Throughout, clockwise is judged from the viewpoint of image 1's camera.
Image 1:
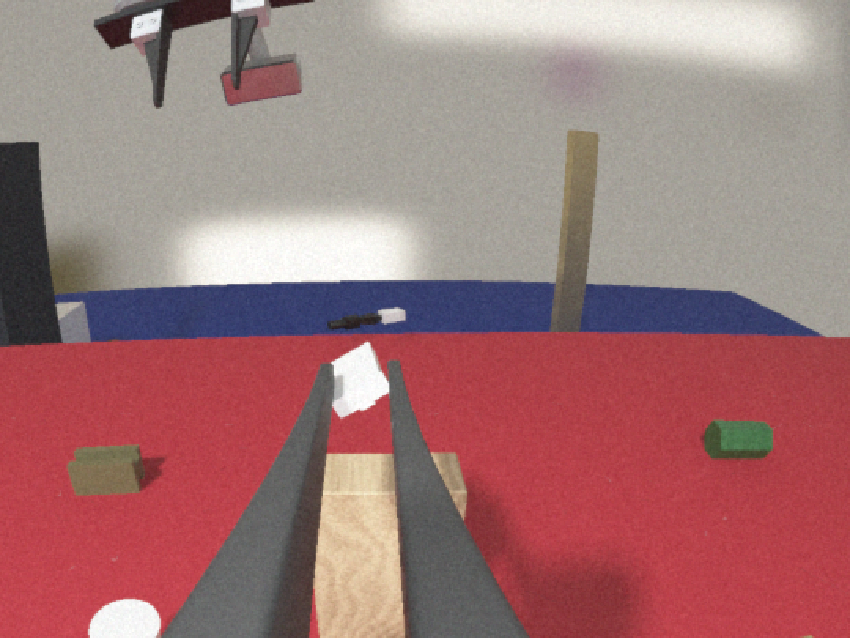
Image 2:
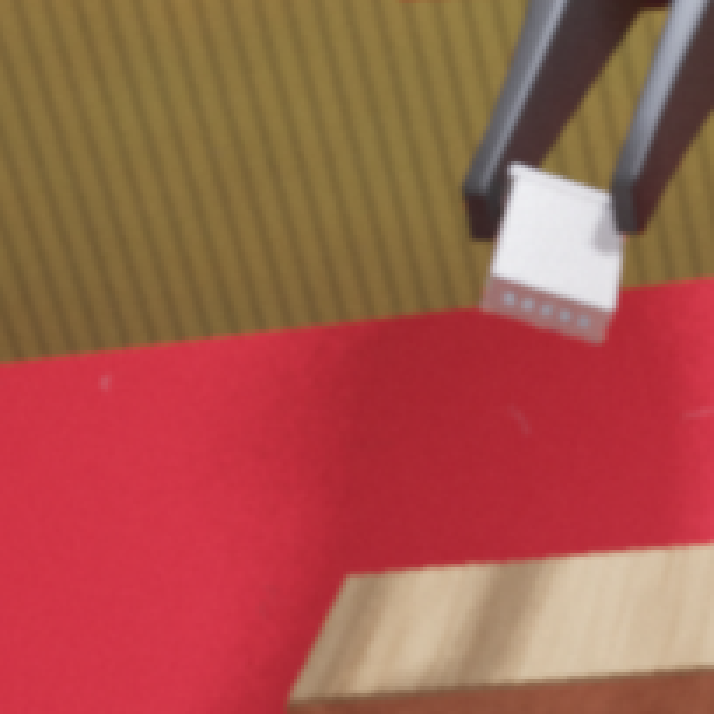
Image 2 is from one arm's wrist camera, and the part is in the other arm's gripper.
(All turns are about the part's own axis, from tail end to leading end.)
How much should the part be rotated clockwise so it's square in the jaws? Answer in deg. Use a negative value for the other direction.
26
